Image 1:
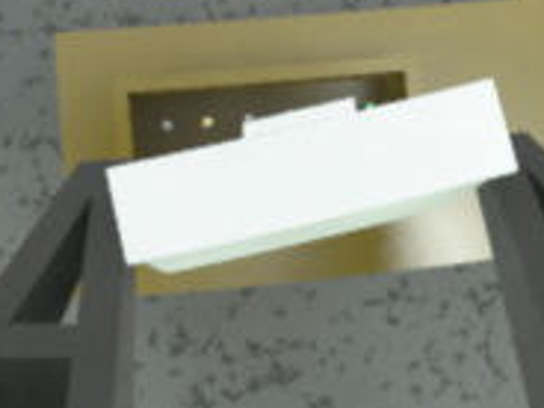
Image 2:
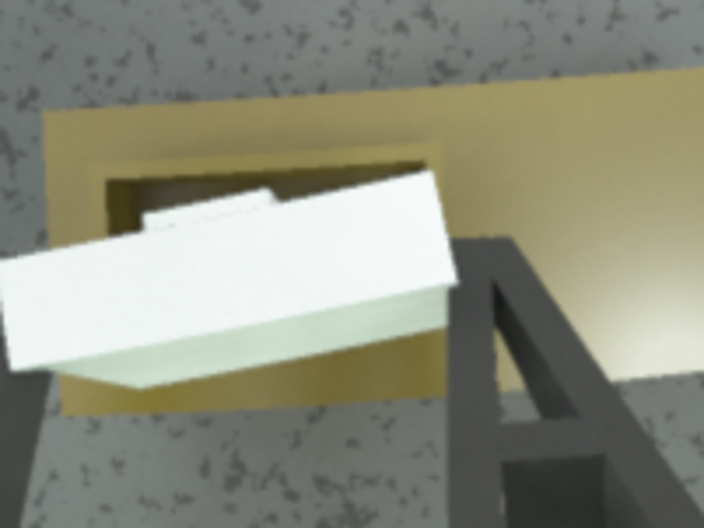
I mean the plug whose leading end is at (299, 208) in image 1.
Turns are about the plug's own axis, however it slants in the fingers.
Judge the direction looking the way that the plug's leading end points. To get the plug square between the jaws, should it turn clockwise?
Yes
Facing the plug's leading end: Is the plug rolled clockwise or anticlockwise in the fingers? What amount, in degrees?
10° clockwise
